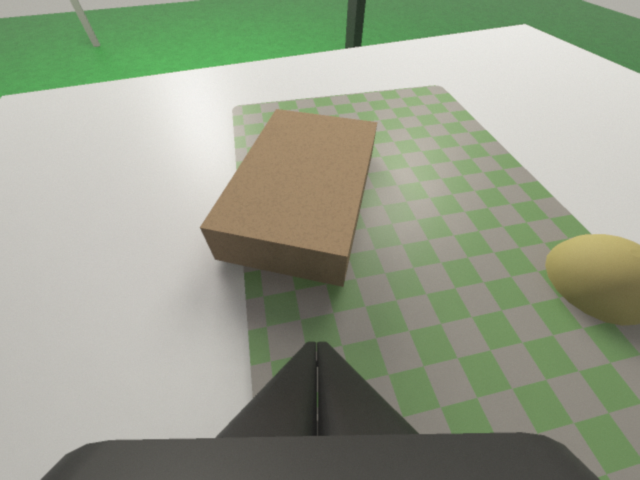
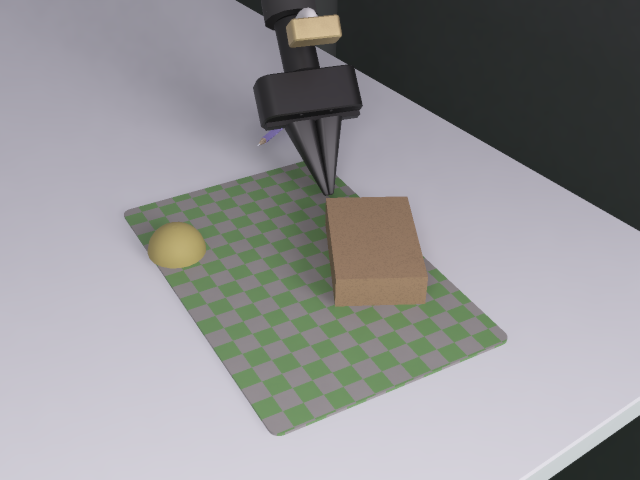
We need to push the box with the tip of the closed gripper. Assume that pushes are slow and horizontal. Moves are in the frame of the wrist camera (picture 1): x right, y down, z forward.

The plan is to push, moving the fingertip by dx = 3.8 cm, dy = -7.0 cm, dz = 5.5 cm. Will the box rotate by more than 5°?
Yes.
